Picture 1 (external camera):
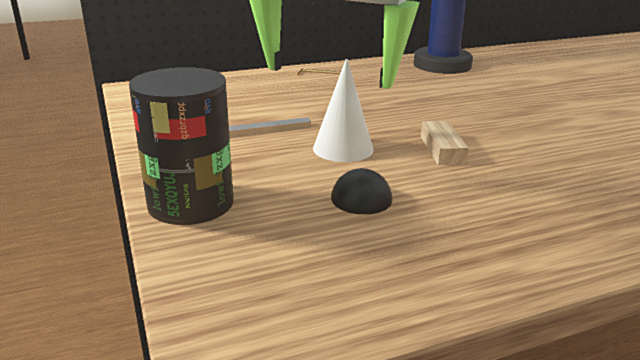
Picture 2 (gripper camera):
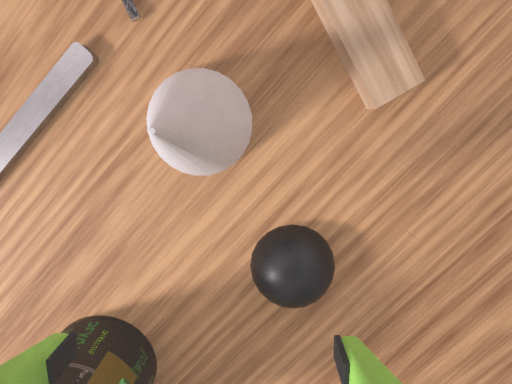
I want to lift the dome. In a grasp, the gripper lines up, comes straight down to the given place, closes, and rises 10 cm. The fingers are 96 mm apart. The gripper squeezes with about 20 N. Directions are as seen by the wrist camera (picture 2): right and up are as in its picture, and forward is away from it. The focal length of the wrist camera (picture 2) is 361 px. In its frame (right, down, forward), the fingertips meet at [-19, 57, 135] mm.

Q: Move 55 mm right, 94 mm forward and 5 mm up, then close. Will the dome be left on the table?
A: No.
